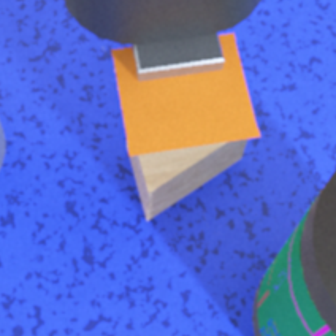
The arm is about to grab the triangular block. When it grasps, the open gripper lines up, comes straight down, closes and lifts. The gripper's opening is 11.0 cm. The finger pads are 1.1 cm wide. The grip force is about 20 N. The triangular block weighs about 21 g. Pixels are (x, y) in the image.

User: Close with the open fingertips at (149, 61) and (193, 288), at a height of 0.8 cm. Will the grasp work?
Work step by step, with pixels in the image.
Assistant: Way in: clear.
The fingers overlap it by 3.0 cm from their tips.
Width at the pads: 3.2 cm
Once gripped, the pads press on it about 20° from head-on.
Weight: about 21 g
Center of mass: (174, 160), 0.1 cm horizontally from the middle of where it's gripped
The pads can hold that.
Answer: Yes.
